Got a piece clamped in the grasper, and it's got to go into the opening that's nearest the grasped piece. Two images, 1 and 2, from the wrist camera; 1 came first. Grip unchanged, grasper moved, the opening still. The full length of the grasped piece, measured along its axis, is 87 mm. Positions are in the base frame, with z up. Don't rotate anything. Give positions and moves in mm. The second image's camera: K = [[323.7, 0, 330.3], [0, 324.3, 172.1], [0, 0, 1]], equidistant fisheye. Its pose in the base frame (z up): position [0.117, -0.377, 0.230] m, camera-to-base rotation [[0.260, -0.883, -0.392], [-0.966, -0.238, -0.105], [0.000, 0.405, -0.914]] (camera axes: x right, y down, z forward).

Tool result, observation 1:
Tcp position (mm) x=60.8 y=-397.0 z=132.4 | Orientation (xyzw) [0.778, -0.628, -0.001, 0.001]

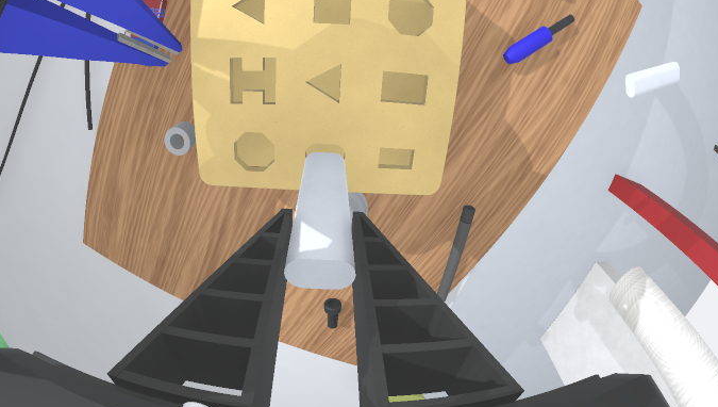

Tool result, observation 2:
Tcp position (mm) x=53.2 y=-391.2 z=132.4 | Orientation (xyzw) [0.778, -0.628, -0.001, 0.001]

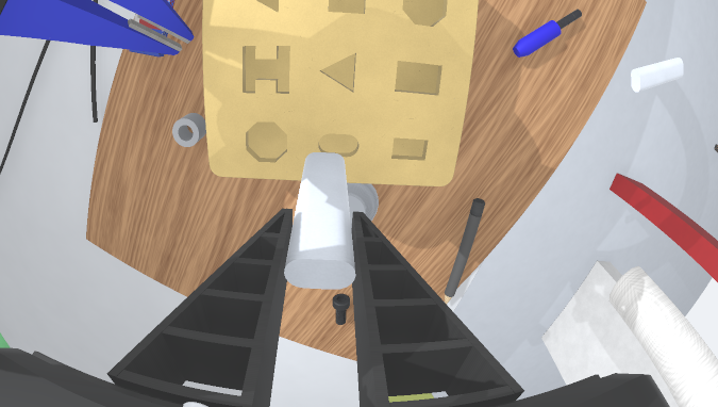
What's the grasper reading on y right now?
-391.2

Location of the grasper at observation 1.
x=60.8 y=-397.0 z=132.4

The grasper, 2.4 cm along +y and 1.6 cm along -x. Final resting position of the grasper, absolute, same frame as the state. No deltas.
x=37.2 y=-367.2 z=132.4
